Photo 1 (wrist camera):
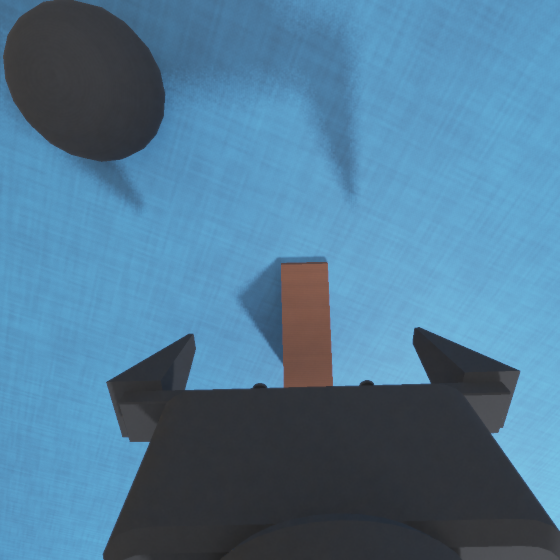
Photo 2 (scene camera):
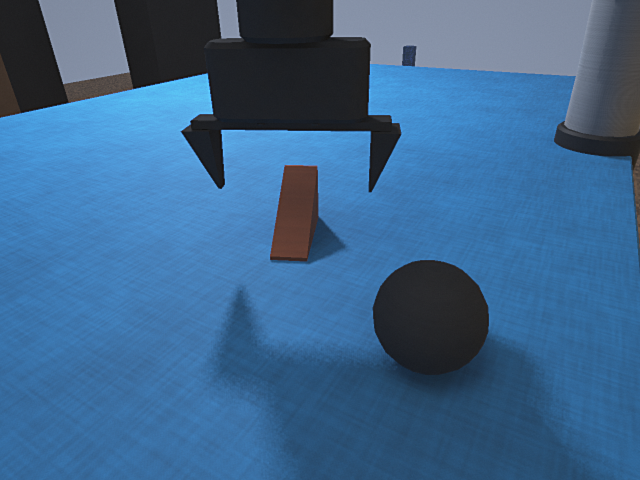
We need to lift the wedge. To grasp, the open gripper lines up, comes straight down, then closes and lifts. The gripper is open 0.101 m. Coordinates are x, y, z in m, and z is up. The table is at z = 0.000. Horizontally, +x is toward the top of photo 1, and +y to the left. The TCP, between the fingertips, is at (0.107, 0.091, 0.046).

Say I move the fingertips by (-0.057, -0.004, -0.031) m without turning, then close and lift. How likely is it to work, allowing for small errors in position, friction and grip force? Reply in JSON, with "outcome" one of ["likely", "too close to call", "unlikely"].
{"outcome": "too close to call"}

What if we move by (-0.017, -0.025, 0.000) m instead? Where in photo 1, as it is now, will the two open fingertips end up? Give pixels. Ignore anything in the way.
(250, 371) and (459, 365)

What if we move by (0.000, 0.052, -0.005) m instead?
(89, 335) and (300, 329)

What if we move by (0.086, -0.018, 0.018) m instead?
(212, 141) and (537, 130)

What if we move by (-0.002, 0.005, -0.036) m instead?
(201, 307) and (380, 302)

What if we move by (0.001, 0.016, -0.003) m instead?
(162, 335) and (378, 329)

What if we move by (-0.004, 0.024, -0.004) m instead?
(147, 342) and (358, 336)
